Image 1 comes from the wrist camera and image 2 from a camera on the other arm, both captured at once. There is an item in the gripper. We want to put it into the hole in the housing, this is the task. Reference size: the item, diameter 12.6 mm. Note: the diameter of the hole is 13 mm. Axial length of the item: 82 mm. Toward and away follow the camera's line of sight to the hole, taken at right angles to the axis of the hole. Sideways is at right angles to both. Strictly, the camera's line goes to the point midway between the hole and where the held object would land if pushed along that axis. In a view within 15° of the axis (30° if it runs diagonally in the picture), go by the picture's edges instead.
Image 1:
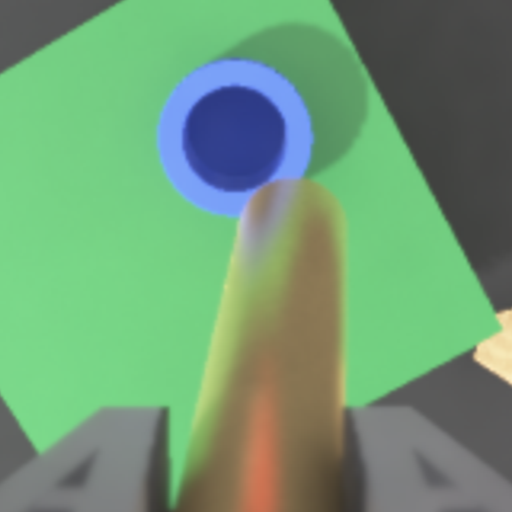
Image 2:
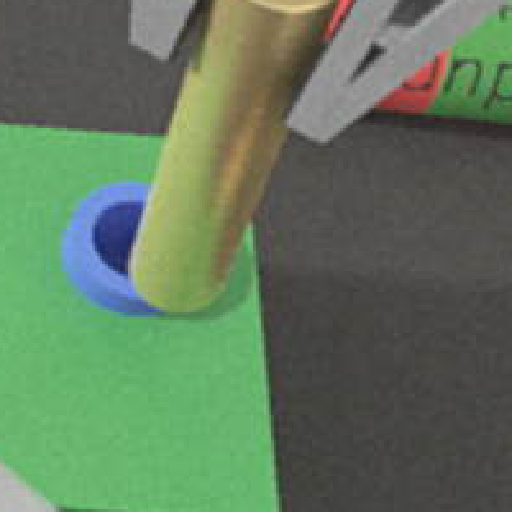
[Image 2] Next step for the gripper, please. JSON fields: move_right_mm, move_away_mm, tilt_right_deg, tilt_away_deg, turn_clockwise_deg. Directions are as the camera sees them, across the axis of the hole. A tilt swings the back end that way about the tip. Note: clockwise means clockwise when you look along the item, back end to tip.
{"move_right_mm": -6.5, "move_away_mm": 9.4, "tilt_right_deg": 4, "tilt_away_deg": 9, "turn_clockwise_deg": 0}
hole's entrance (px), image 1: [234, 139]
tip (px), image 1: [293, 229]
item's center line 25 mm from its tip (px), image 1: [283, 311]
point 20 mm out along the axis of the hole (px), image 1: [232, 158]
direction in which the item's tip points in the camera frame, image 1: [0.06, -0.44, 0.90]
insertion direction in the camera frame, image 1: [0.00, -0.29, 0.96]
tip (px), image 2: [177, 269]
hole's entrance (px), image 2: [137, 240]
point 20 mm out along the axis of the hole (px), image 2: [176, 166]
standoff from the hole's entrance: 12.2 mm
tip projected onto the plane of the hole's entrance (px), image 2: [153, 311]
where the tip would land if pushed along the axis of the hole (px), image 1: [290, 213]
